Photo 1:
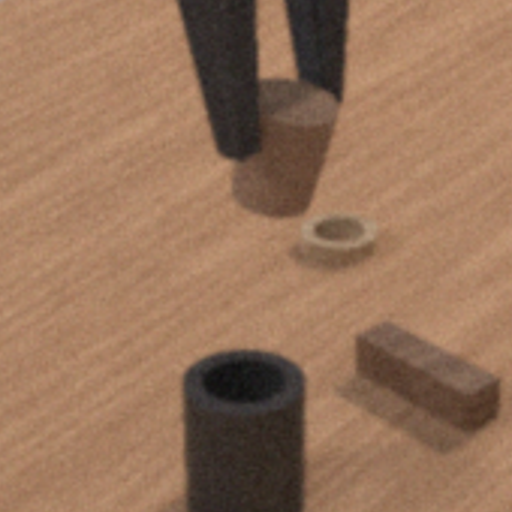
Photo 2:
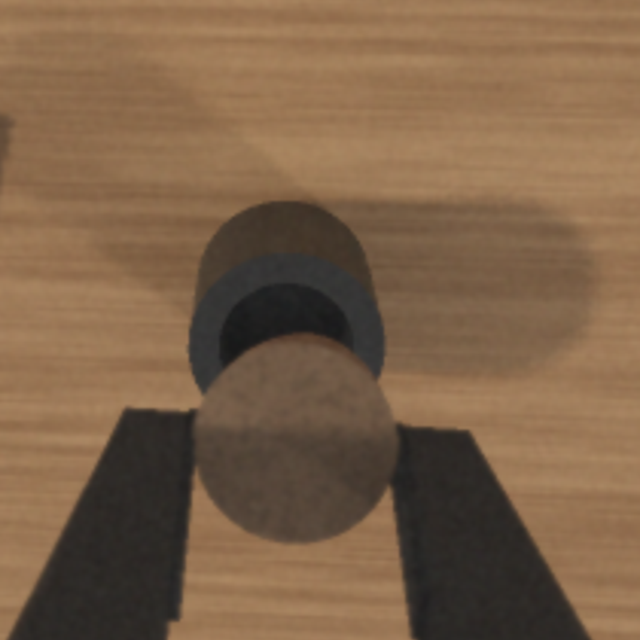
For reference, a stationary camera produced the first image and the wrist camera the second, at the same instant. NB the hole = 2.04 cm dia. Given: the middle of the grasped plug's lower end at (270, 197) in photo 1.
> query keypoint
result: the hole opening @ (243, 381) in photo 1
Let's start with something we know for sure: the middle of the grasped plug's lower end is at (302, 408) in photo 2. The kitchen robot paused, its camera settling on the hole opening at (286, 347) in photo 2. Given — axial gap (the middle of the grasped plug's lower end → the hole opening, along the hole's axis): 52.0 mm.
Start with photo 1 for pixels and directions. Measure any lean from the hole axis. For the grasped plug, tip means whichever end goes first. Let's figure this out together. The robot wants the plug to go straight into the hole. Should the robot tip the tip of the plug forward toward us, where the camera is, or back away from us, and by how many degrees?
Forward toward us, 4 degrees.
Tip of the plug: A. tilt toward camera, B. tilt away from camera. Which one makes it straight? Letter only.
A
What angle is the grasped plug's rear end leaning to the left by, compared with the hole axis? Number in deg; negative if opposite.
-11
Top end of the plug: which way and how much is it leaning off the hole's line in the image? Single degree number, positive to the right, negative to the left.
11°
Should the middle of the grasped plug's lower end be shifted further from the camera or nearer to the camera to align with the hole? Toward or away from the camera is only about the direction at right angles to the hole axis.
further
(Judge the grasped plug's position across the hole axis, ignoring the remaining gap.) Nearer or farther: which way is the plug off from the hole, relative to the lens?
Nearer
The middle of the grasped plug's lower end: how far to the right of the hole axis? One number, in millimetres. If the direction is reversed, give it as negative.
7
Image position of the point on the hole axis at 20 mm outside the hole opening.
(242, 308)
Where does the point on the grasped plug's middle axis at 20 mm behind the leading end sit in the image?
(287, 119)
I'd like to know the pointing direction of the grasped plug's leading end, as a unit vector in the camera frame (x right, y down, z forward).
[-0.18, 0.82, 0.54]
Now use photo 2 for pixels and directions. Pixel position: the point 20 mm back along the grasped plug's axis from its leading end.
(295, 436)
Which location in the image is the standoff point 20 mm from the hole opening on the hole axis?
(288, 391)
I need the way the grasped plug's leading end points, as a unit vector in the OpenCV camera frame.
[0.15, -0.11, 0.98]
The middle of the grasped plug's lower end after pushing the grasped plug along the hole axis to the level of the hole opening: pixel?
(294, 290)
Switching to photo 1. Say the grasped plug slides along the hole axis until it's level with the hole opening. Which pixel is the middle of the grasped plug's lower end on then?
(272, 394)
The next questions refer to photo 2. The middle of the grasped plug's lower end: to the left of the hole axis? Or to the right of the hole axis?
right
